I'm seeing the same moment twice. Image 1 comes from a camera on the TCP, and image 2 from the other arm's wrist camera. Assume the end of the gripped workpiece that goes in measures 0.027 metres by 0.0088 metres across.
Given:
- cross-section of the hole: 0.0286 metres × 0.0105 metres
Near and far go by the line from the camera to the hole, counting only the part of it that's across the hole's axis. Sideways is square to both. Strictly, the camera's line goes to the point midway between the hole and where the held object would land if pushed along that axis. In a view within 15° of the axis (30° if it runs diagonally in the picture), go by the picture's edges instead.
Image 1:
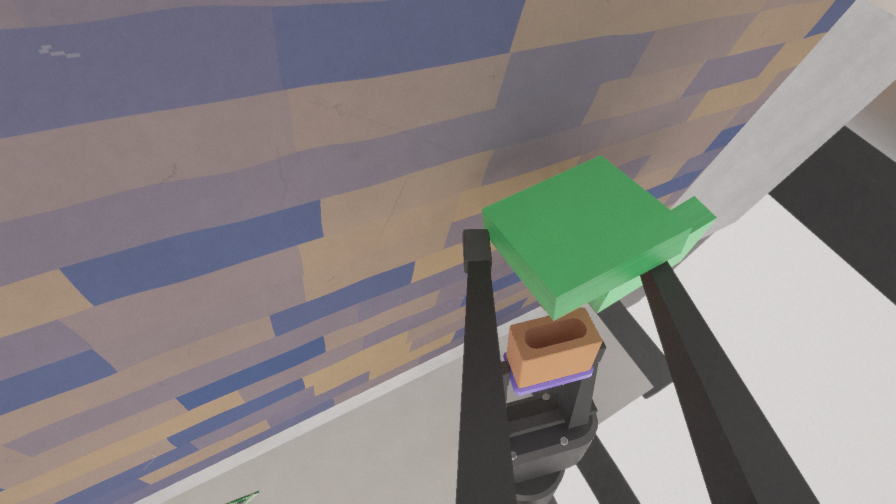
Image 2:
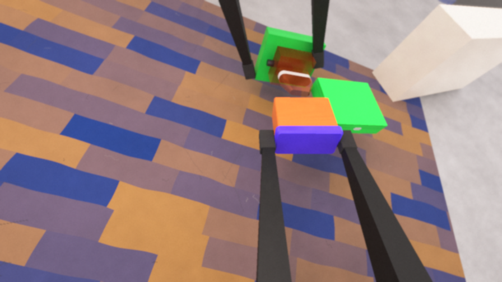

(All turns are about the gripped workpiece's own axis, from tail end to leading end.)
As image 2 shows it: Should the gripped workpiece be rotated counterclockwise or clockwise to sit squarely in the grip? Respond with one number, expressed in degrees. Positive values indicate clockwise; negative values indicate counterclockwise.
-26
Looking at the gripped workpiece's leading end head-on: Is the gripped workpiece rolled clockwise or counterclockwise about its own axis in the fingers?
clockwise
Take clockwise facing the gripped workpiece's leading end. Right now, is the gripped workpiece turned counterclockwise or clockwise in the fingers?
clockwise
